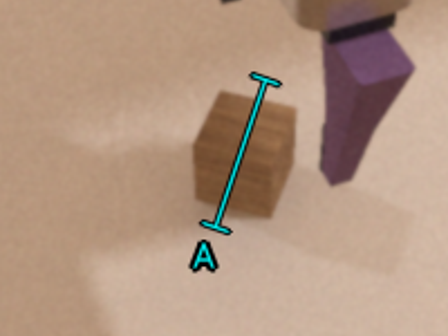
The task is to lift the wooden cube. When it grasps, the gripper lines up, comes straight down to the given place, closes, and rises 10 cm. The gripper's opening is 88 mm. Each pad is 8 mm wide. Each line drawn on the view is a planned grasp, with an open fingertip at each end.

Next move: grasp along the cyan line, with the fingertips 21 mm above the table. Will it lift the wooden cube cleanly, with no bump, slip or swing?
Yes
